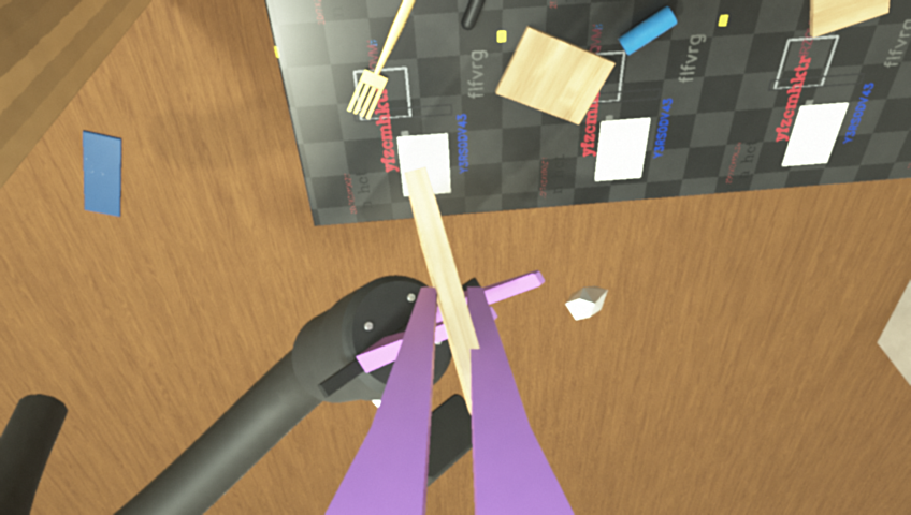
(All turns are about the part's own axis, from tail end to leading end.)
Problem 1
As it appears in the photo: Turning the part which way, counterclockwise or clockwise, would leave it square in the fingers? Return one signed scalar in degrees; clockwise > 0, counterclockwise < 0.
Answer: +16
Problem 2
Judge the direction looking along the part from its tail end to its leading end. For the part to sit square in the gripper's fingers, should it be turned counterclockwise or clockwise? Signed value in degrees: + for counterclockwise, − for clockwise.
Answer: -16
